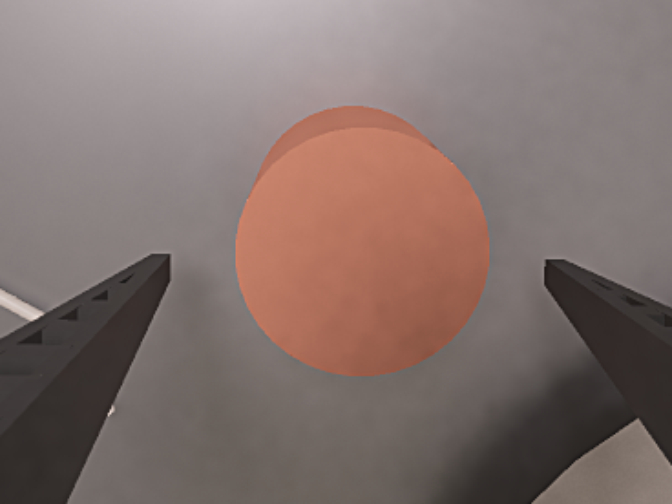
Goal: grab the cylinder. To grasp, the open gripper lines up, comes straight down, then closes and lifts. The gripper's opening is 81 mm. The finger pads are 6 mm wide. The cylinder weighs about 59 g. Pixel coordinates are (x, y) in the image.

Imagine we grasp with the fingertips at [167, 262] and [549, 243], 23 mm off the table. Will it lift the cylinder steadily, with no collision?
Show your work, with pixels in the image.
Way in: clear.
The fingers overlap it by 12 mm from their tips.
Width at the pads: 48 mm
Once gripped, the pads press on it head-on.
Weight: about 59 g
Center of mass: [357, 225], 4 mm horizontally from the middle of where it's gripped
The pads can hold that.
Answer: Yes.
